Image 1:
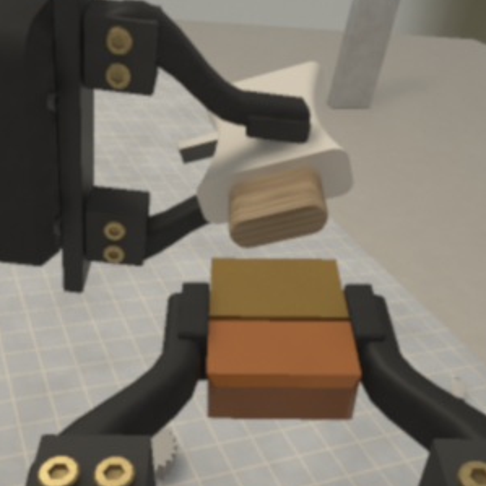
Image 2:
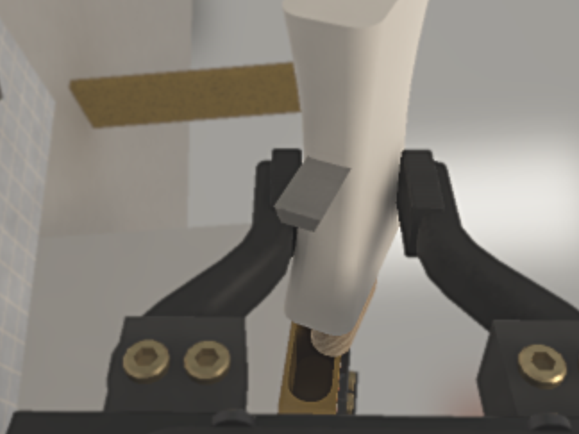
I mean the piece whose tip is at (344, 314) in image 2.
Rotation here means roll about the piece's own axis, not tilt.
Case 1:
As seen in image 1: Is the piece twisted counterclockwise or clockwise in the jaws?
counterclockwise

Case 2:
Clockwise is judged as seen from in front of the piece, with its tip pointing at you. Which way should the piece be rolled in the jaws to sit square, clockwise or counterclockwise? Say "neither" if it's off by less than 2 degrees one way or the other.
clockwise

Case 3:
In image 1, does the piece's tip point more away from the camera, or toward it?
toward
